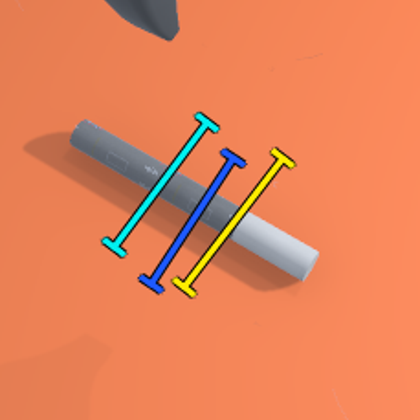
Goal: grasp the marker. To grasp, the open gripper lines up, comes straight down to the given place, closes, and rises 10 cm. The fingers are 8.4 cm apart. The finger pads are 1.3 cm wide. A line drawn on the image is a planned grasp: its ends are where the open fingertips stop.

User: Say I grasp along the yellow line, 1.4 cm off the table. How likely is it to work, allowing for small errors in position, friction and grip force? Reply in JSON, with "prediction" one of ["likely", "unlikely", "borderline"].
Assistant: {"prediction": "unlikely"}
